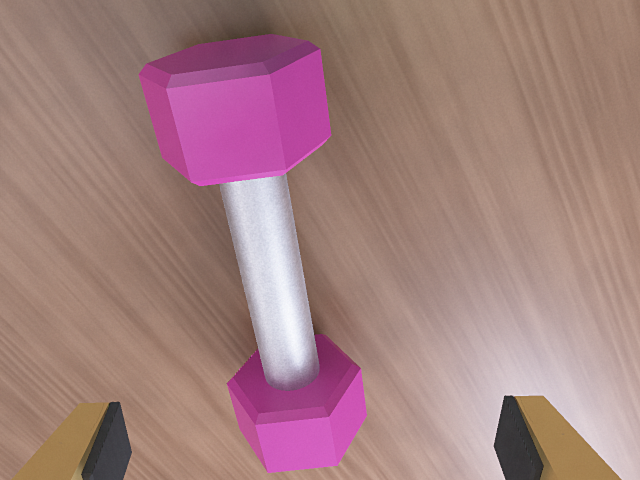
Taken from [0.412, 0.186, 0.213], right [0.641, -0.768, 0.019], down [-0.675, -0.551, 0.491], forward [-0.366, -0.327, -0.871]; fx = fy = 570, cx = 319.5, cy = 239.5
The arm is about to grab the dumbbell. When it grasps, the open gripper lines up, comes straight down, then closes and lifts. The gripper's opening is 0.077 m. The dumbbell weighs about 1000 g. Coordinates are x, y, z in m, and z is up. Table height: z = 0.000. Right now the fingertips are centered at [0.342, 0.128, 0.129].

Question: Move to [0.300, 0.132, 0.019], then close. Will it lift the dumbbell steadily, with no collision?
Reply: Yes

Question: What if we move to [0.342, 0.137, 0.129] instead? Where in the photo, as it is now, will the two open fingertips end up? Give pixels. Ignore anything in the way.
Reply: [84, 405] and [466, 399]

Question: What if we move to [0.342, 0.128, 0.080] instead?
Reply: [174, 291] and [447, 288]

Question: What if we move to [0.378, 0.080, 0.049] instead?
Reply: [375, 242] and [605, 239]
